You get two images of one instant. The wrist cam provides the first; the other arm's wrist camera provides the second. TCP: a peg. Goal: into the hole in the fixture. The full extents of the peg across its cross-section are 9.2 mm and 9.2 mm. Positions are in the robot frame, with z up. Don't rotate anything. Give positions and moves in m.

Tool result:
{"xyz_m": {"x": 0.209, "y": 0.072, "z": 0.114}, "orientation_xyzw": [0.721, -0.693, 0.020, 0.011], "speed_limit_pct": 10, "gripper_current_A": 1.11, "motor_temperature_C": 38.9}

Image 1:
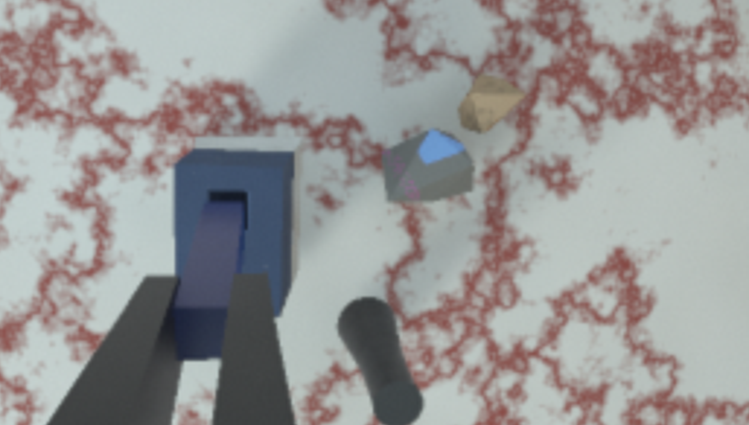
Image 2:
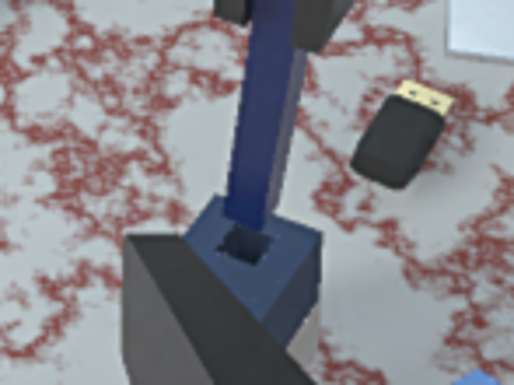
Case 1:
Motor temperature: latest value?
38.9 C
